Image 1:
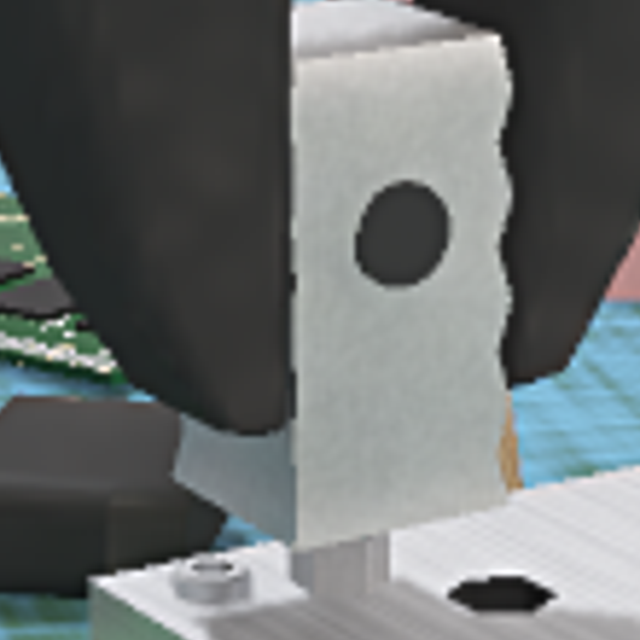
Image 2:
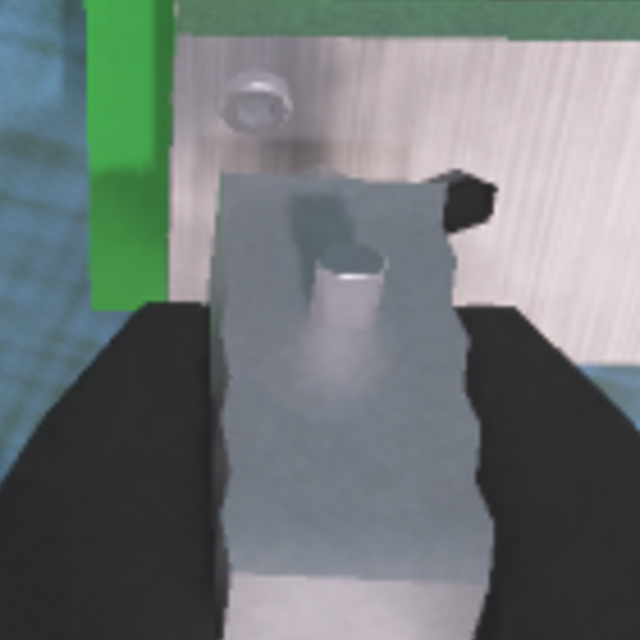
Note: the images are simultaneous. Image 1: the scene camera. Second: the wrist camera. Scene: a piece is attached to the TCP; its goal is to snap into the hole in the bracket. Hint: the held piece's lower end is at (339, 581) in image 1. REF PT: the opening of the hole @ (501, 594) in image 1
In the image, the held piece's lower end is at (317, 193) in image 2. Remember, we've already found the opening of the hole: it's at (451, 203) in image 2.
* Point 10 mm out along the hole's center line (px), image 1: (503, 438)
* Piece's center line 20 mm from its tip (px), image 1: (337, 261)
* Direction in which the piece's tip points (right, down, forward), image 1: [0.00, 0.97, 0.23]
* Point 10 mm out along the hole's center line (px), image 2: (468, 312)
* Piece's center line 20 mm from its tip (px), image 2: (332, 433)
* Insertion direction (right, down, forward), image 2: [0.00, -0.65, 0.76]
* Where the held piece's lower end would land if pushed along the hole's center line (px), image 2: (315, 173)
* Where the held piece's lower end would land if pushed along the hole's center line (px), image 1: (339, 611)
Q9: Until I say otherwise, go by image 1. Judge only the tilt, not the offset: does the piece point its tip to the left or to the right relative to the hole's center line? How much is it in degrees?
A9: 1° right
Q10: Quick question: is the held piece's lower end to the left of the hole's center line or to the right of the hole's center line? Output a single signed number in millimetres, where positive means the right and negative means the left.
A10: -9.8
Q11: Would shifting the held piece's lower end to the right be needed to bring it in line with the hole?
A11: Yes
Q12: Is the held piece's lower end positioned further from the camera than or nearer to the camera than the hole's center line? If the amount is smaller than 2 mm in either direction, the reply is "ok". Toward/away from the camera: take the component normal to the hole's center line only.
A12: Nearer
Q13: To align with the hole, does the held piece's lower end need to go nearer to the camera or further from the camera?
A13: Further
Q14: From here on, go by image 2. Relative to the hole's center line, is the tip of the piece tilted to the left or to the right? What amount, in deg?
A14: 1° right
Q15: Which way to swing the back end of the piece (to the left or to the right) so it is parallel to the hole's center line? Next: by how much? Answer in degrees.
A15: 1° right
